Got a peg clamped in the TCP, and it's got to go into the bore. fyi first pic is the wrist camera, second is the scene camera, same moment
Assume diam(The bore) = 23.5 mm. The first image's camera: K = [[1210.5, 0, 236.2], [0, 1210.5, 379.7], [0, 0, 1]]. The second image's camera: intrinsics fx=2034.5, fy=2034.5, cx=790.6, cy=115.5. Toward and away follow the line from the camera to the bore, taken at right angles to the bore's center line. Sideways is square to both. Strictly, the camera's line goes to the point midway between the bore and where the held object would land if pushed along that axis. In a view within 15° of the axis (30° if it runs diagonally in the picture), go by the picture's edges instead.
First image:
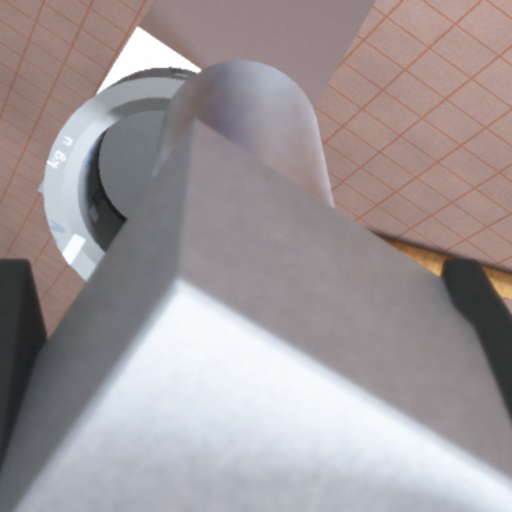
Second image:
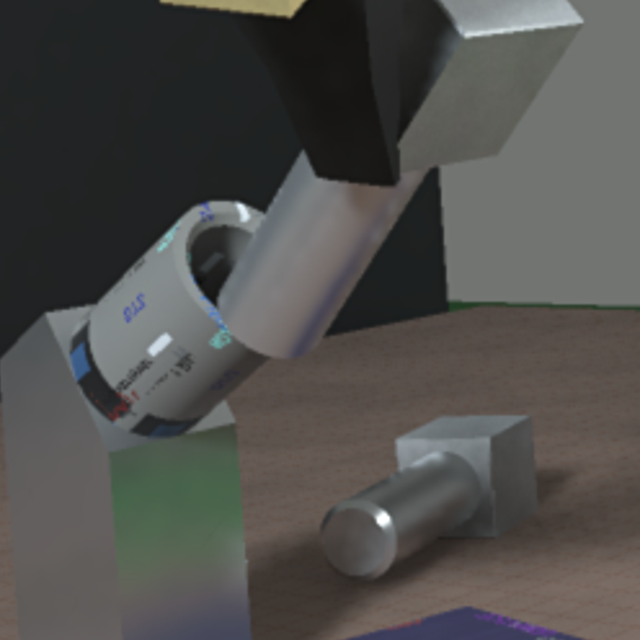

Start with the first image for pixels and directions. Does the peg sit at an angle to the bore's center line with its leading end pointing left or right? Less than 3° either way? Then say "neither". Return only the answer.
neither

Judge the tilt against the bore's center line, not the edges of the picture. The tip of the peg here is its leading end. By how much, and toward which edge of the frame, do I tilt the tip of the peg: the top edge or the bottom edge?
11.7° toward the bottom edge

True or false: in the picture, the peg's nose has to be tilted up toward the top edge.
False

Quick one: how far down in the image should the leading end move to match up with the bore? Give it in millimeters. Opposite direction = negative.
+8.7

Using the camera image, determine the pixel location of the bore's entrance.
(158, 195)

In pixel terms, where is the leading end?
(239, 135)

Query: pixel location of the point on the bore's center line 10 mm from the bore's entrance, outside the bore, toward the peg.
(156, 205)

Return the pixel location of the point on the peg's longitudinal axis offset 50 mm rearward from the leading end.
(240, 281)

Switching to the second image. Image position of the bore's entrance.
(246, 269)

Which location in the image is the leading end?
(267, 321)

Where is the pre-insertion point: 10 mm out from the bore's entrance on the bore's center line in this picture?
(273, 243)

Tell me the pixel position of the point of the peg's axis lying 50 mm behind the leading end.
(371, 149)

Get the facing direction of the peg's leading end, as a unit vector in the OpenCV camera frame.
[-0.52, 0.69, 0.51]

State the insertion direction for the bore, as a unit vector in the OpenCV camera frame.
[-0.67, 0.55, 0.49]

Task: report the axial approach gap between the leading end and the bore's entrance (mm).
3.7 mm

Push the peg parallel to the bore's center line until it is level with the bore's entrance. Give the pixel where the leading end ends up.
(256, 331)

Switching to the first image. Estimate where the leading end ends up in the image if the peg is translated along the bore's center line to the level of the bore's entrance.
(238, 132)
